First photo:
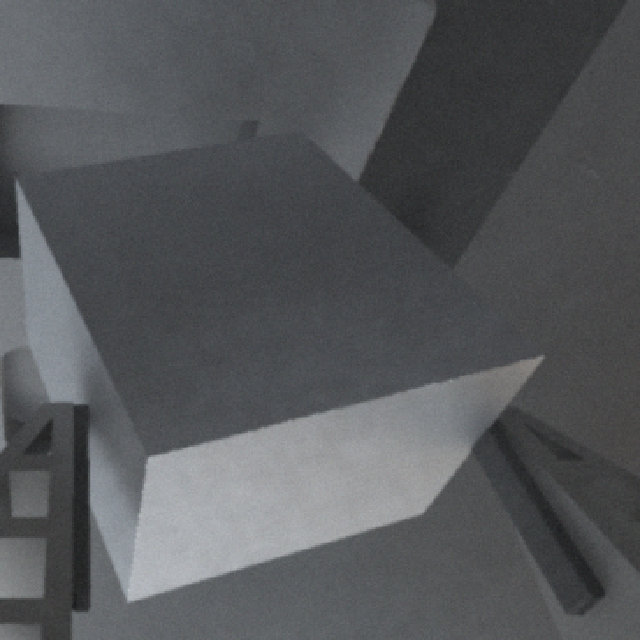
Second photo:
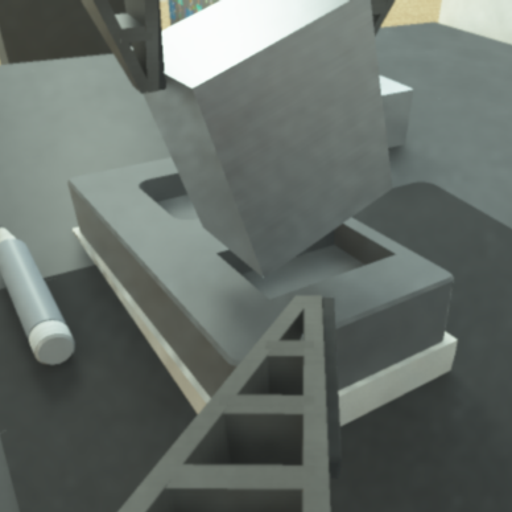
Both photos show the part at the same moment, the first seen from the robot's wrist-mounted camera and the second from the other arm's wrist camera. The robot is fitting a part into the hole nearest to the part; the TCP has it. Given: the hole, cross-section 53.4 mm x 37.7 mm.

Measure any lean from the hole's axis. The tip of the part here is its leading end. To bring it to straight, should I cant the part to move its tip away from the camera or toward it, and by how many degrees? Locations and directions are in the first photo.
Tip toward the camera, 2.1°

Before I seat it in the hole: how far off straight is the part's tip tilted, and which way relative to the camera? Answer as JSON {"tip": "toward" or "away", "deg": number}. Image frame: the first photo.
{"tip": "away", "deg": 2.1}

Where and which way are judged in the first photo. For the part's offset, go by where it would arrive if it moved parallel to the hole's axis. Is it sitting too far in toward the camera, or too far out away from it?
Too far in toward the camera

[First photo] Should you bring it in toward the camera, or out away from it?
Out away from it

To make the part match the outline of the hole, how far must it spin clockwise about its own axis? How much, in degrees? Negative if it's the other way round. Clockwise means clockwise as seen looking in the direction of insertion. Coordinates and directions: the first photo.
2.6
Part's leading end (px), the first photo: (154, 244)
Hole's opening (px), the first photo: (113, 196)
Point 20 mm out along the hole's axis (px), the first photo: (115, 258)
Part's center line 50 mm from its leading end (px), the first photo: (281, 439)
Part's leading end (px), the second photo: (295, 208)
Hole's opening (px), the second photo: (306, 253)
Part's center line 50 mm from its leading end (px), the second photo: (253, 58)
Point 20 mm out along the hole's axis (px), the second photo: (305, 201)
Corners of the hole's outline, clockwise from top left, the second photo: (215, 253), (334, 218), (396, 254), (269, 299)
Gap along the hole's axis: 21 mm
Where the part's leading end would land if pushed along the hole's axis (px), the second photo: (296, 264)
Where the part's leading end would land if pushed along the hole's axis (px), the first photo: (149, 178)

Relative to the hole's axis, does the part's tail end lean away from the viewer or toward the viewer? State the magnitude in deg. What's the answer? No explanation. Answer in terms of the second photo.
Toward, 14.3°

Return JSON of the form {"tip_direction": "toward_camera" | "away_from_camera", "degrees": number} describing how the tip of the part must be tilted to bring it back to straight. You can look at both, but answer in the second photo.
{"tip_direction": "toward_camera", "degrees": 14.3}
